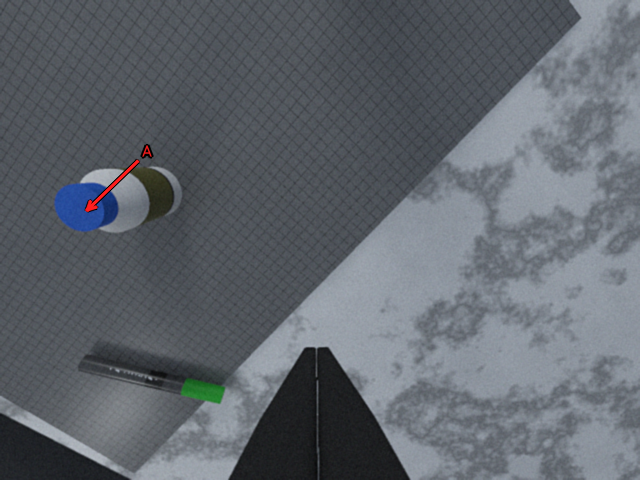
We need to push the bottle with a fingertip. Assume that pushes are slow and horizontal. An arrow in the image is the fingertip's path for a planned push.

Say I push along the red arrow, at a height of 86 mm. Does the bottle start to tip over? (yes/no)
yes
